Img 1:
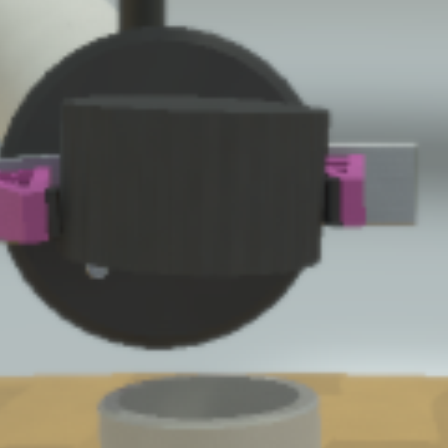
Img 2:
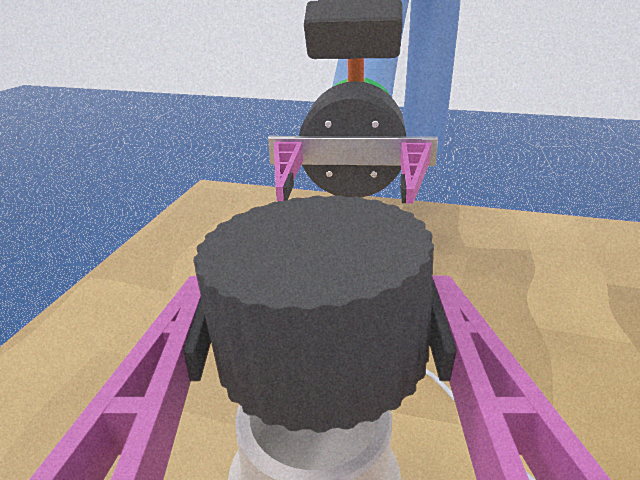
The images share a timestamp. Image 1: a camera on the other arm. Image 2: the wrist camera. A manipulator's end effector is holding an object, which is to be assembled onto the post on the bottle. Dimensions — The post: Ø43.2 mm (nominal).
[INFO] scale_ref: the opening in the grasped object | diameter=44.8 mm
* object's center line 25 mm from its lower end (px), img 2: [314, 256]

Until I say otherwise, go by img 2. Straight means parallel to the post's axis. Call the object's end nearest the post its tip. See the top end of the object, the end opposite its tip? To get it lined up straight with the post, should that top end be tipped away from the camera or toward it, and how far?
Toward the camera, 2 degrees.

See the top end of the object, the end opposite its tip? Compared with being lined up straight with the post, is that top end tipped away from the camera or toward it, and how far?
Away from the camera, 2 degrees.
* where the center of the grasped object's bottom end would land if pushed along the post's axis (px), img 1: [194, 391]
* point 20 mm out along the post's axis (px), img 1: [205, 294]
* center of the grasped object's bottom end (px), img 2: [322, 347]

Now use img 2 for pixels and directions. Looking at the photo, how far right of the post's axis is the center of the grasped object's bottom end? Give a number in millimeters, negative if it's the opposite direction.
+2.2

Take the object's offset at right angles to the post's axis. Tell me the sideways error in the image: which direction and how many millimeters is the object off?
Right, 2.2 mm
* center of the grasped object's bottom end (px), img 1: [189, 252]

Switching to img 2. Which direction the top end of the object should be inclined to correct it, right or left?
It should be inclined to the right.

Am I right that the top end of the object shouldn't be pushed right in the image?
No
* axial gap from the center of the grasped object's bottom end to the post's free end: 27.6 mm
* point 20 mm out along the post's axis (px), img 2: [313, 357]
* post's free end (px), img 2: [314, 411]
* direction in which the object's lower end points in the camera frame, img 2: [0.07, 0.89, 0.46]
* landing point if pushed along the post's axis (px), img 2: [322, 426]
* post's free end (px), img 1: [208, 396]

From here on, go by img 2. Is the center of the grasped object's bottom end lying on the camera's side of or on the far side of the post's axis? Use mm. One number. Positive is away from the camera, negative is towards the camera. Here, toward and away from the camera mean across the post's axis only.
-4.7

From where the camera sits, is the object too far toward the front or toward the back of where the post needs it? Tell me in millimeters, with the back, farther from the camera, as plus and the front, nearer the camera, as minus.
-4.7 mm

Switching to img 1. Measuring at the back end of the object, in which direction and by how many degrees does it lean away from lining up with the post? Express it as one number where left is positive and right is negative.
-4°

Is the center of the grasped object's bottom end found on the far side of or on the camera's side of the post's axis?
far side

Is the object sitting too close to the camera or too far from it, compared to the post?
Too far
